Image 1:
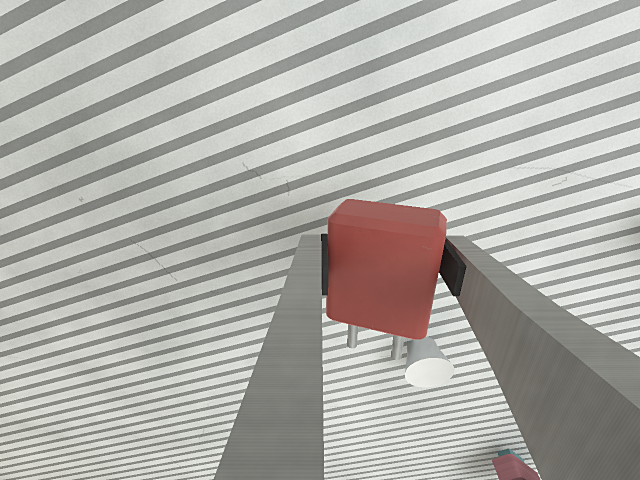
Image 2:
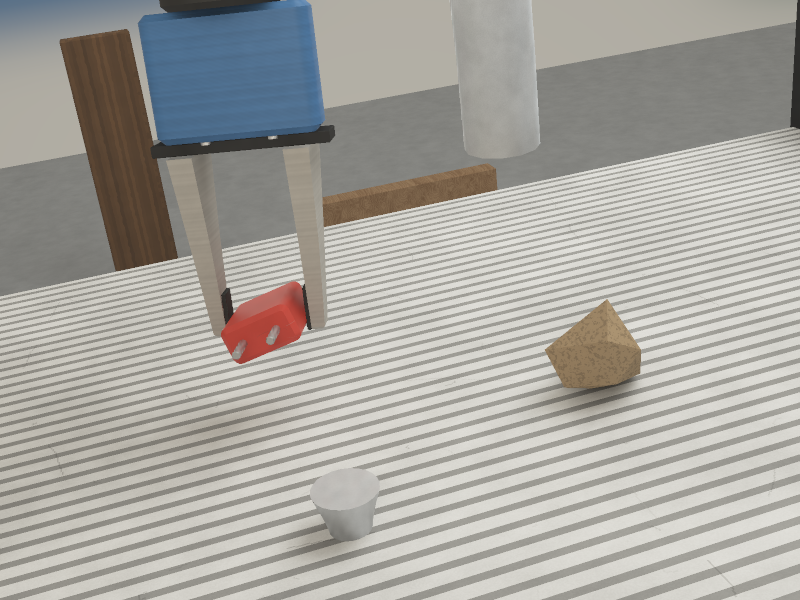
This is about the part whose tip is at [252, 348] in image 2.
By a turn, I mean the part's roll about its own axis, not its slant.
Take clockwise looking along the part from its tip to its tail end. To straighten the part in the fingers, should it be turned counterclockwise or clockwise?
clockwise
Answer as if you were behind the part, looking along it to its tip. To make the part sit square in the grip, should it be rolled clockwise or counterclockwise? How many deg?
counterclockwise, 19.4 degrees
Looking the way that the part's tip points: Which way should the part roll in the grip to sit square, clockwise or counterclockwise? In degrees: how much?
counterclockwise, 19.4 degrees
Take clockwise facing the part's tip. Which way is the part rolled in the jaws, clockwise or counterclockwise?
counterclockwise
